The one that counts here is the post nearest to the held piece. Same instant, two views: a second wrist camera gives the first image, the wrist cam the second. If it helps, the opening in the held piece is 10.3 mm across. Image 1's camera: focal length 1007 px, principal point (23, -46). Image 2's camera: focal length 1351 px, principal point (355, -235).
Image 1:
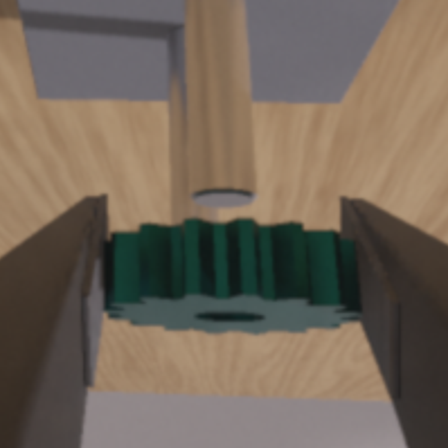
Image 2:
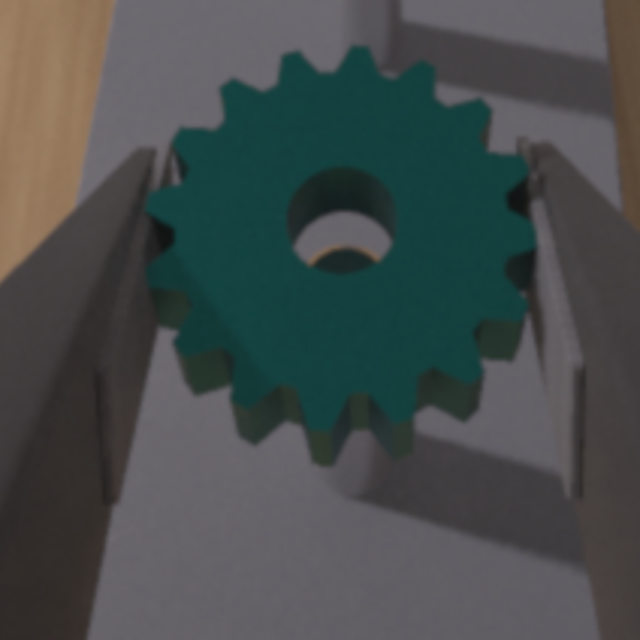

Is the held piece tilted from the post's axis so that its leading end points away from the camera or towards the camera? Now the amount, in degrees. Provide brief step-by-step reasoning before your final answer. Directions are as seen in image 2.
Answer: Leading end at (343, 263)
10 mm back along its center line: (341, 218)
If it were straight, that would be at (341, 218)
The difference has a component of 0.2 px towards the camera
At about 10.38 px/mm, that's 0.2 / 10.38 = 0.0 mm
Its rear end leans asin(0.0 / 10) = 0° that way
So: 0 deg
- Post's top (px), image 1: (223, 200)
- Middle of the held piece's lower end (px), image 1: (225, 246)
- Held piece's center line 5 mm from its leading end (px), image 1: (227, 281)
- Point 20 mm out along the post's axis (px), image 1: (230, 341)
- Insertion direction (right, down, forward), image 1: [0.05, -0.89, 0.46]
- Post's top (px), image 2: (345, 290)
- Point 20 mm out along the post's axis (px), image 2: (341, 202)
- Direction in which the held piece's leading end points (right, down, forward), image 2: [0.01, 0.68, 0.73]
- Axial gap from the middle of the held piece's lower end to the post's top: 6.8 mm
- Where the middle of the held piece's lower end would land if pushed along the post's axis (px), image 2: (345, 290)
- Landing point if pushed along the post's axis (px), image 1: (223, 200)
